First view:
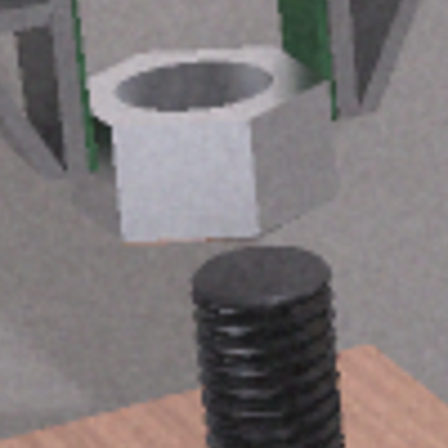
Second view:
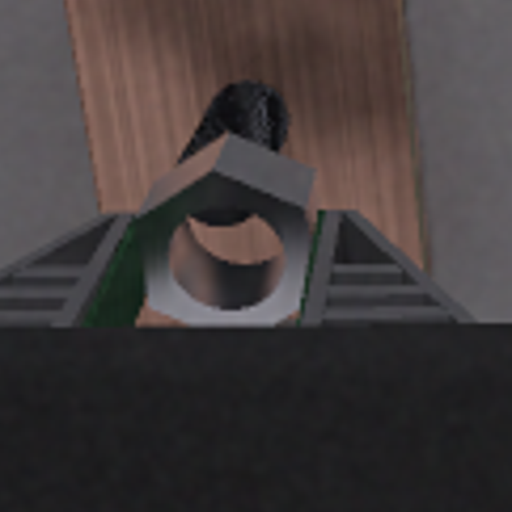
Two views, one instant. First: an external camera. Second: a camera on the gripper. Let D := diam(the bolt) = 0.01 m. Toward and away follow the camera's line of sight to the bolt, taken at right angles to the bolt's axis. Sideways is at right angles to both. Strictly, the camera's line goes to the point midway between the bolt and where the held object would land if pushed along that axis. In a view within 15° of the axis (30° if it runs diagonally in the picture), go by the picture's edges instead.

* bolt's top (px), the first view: (260, 271)
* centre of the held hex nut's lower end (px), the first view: (204, 203)
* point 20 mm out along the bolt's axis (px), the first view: (236, 0)
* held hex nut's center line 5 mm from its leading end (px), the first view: (198, 134)
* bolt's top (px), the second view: (218, 186)
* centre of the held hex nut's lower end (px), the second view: (242, 215)
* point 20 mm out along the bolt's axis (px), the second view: (178, 275)
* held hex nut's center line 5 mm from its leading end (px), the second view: (233, 240)
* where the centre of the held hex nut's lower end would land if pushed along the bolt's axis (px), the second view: (250, 193)
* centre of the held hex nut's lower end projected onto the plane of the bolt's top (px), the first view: (211, 277)
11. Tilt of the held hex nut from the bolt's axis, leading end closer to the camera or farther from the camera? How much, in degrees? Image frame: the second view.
closer, 4 degrees
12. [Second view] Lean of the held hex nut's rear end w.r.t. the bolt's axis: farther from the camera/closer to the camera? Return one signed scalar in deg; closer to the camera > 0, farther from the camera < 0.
-4
